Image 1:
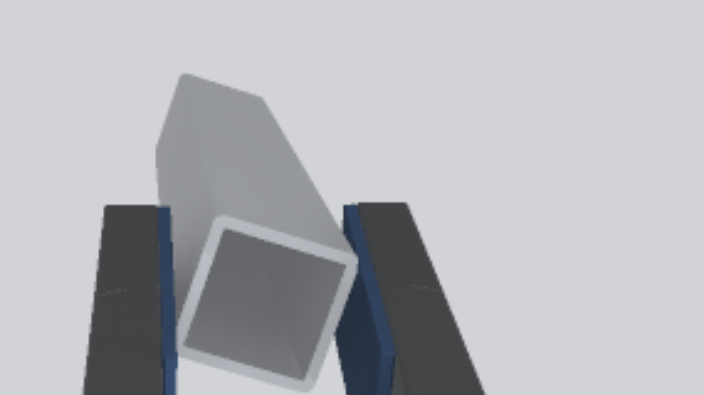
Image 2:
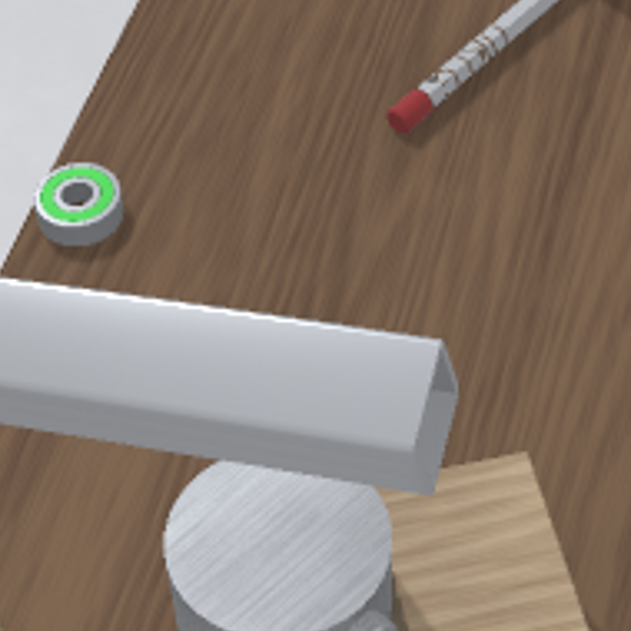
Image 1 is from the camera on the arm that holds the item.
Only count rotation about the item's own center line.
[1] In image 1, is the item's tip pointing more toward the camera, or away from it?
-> Away

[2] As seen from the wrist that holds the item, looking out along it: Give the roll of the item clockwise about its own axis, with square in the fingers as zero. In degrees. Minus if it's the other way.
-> 18

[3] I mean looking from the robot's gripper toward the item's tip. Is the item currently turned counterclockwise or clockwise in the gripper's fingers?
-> Clockwise
